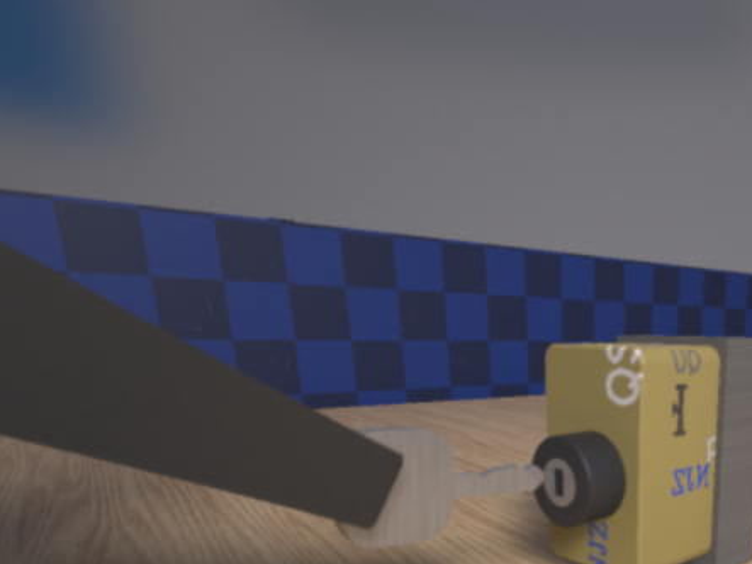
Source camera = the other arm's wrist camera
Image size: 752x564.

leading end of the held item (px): (540, 475)
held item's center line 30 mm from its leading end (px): (430, 484)
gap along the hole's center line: 7 mm
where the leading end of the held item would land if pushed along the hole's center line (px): (562, 470)

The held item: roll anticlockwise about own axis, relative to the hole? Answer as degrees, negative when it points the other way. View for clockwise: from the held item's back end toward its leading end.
-1.1

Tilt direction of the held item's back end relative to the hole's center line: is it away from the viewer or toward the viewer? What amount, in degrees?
toward, 1.5°

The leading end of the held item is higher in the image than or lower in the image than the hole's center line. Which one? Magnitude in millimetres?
higher, 3 mm

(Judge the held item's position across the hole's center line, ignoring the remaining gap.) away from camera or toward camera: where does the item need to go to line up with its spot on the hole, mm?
away from camera, 3 mm

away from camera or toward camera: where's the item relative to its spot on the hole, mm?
toward camera, 3 mm
